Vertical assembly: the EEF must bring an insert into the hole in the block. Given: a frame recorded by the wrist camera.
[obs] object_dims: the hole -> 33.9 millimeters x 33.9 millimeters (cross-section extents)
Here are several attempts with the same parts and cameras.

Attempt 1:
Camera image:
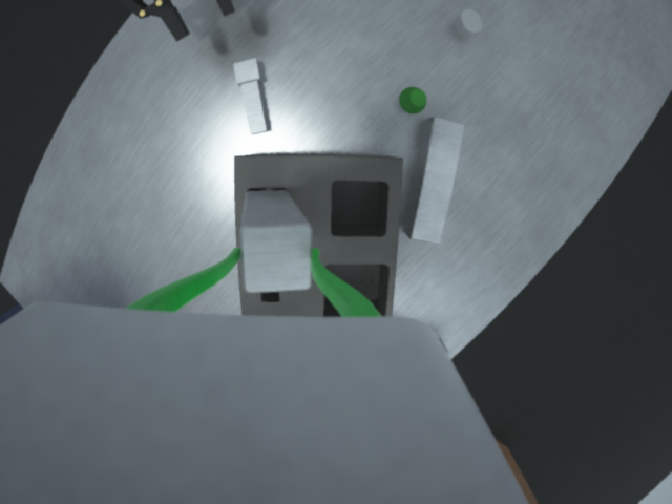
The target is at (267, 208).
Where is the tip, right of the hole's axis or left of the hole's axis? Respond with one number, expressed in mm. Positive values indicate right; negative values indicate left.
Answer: 2.2

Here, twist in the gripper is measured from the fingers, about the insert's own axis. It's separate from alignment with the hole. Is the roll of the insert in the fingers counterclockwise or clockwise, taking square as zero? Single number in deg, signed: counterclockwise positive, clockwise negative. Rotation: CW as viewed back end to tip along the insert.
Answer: 0

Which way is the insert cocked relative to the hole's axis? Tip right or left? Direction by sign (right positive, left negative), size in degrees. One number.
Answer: -11

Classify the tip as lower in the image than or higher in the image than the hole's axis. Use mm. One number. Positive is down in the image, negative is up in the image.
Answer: 0.1

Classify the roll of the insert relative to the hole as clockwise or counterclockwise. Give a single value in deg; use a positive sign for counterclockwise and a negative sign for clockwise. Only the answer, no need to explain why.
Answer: 0

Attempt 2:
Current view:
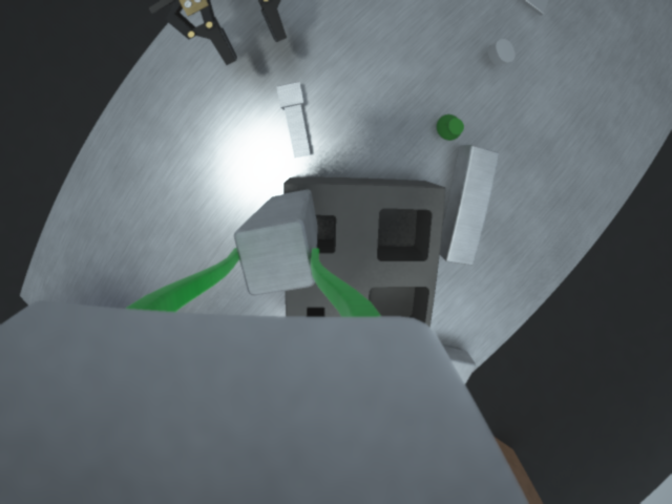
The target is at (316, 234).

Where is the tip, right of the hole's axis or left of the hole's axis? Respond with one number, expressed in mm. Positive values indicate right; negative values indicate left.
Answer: -17.1

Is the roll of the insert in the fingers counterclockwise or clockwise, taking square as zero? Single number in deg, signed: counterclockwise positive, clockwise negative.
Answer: 11

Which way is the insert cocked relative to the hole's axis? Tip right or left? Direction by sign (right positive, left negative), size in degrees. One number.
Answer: 0

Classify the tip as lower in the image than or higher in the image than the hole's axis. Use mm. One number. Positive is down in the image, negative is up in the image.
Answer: -22.0

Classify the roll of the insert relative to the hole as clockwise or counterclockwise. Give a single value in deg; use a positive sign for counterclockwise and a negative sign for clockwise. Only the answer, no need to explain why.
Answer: 11

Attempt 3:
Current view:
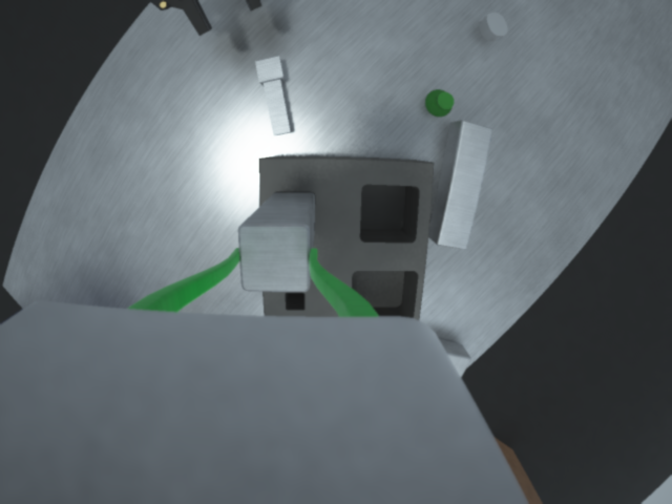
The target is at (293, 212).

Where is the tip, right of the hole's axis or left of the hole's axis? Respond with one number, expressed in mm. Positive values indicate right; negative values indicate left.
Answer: 0.0

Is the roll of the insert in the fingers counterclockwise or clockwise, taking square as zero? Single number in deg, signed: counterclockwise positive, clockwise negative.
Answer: 0

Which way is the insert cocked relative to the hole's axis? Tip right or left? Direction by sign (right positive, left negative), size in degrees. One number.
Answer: 0

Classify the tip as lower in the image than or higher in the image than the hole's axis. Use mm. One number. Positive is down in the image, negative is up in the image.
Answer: 0.0

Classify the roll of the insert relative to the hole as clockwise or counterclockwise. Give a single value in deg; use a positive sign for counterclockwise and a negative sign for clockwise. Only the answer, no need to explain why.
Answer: 0

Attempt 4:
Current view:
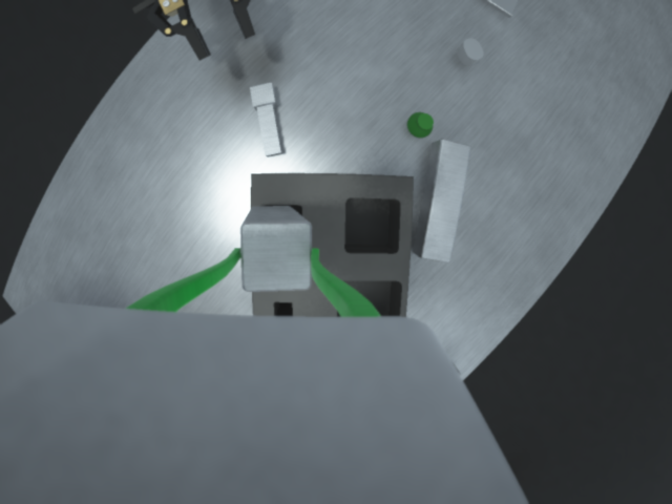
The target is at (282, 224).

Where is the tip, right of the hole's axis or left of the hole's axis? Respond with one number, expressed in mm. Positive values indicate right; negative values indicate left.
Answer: -7.1

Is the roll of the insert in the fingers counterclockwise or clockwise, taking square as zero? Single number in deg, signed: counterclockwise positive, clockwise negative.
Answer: 0

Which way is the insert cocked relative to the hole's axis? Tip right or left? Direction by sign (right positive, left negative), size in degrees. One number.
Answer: -9

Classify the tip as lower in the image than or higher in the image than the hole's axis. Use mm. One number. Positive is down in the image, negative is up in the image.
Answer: -0.2

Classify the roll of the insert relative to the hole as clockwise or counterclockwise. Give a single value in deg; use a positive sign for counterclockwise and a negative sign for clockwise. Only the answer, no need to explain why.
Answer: 0

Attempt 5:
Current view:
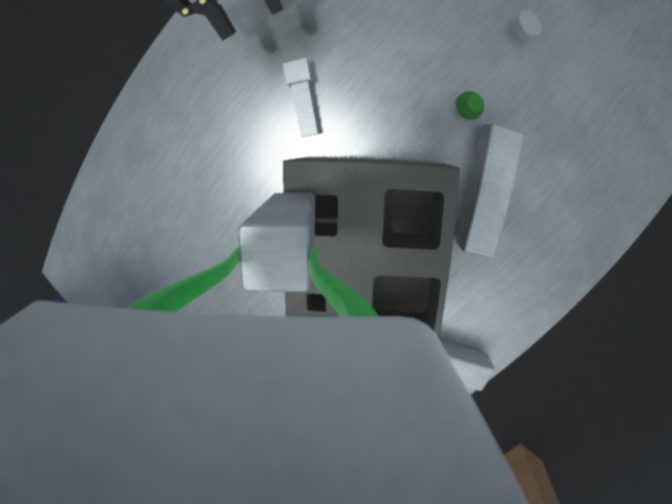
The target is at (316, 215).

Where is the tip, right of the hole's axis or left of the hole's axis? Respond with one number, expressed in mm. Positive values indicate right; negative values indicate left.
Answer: -17.6

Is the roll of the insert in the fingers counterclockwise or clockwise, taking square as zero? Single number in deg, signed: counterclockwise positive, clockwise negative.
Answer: 0

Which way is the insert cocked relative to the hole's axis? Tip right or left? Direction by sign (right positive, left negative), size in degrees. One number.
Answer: -8

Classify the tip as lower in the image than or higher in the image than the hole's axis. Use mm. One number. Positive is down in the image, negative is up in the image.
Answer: -2.7

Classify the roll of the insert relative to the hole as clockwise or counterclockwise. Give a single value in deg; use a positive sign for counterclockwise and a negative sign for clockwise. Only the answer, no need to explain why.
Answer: 0

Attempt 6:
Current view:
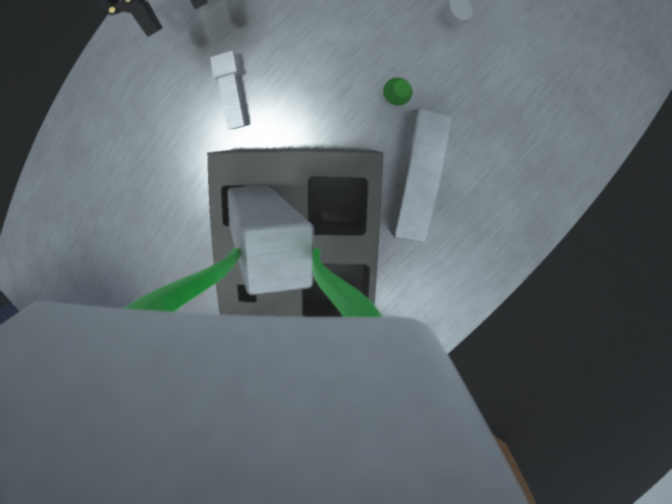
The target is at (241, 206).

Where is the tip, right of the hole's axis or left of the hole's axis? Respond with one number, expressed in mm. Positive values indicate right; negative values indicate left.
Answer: 8.2

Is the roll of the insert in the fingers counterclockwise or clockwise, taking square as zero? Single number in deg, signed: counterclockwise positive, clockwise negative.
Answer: 0

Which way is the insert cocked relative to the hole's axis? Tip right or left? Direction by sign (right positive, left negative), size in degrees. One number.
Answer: -19

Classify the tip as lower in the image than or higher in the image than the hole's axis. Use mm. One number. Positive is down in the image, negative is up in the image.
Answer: -0.1

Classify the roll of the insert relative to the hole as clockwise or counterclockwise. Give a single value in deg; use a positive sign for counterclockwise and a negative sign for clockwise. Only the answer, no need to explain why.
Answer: 0

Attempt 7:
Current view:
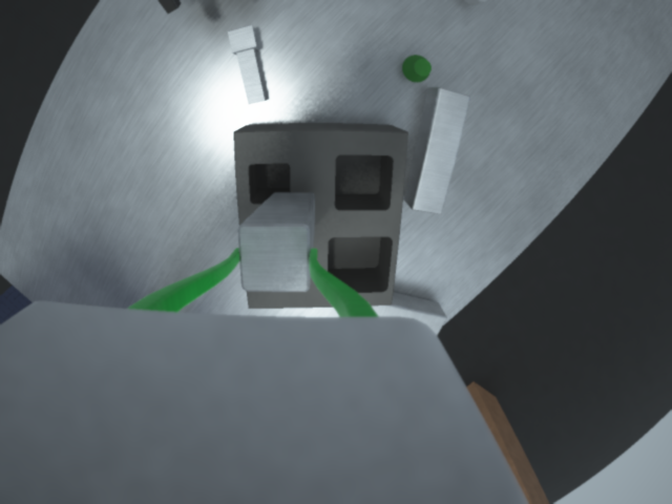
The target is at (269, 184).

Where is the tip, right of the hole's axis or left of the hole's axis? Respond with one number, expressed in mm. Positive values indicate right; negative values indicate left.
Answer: 24.1

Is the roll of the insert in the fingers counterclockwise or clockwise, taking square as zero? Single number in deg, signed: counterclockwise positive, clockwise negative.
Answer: 0

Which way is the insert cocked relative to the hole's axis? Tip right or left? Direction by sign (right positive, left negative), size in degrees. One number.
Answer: 5

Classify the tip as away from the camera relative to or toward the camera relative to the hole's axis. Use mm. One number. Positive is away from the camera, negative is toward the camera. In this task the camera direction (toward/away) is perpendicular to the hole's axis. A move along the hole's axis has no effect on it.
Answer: 15.3

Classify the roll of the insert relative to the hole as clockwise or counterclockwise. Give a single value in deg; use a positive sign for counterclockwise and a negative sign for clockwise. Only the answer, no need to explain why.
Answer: -1

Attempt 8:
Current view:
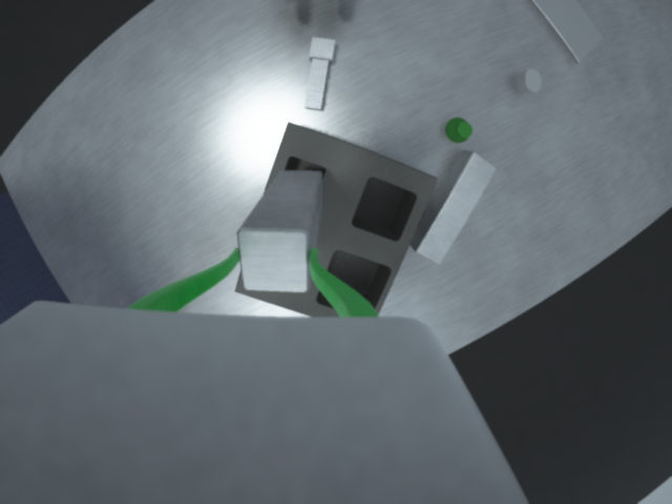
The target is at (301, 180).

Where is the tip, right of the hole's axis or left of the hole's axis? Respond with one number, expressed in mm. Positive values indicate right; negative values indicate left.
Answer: 1.3

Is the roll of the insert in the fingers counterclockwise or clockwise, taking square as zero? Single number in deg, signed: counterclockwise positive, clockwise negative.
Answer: 0

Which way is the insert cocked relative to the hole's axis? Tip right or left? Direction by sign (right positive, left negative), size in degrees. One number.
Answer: 3

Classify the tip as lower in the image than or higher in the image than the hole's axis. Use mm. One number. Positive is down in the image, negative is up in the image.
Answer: 5.5

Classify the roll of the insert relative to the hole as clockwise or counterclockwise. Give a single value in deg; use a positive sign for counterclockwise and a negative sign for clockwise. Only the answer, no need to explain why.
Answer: 19
